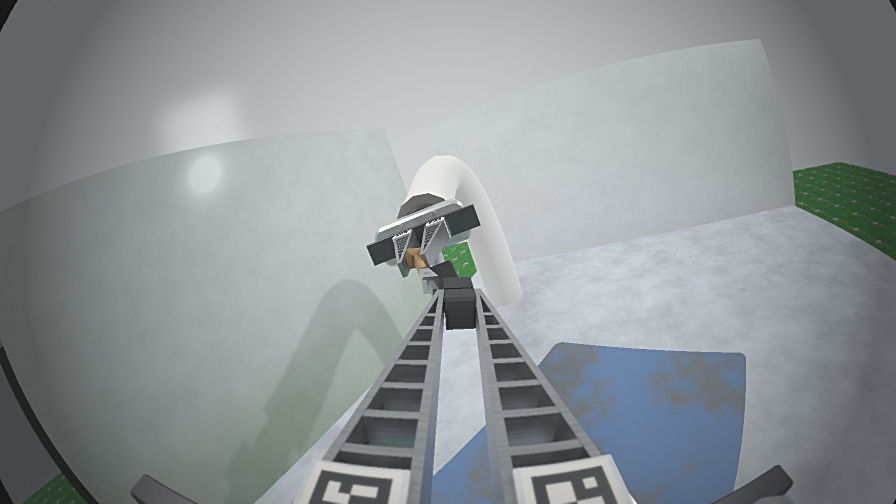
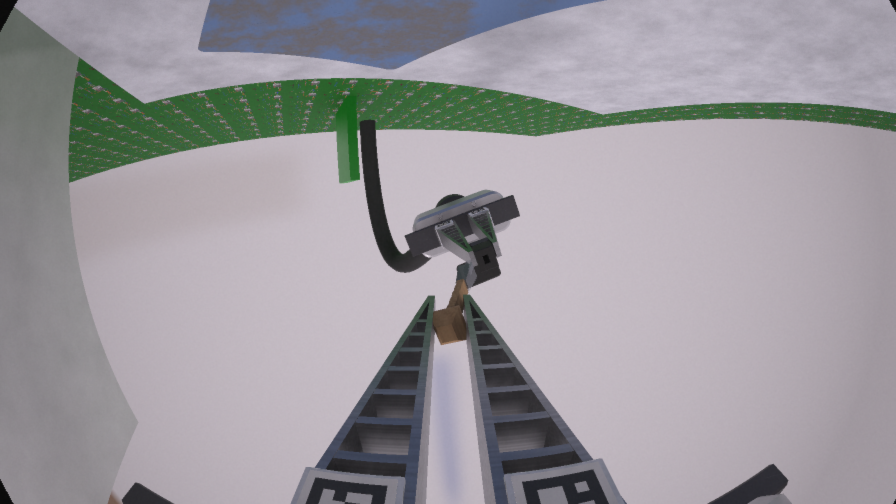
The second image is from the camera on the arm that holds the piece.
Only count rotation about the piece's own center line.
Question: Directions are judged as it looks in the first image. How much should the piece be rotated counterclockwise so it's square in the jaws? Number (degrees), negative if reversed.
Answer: 19
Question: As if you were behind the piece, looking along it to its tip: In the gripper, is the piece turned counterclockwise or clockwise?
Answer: counterclockwise
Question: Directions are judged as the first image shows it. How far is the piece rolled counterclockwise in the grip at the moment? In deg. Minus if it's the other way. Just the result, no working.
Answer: -19
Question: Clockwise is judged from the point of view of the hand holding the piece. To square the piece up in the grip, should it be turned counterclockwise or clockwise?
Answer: clockwise
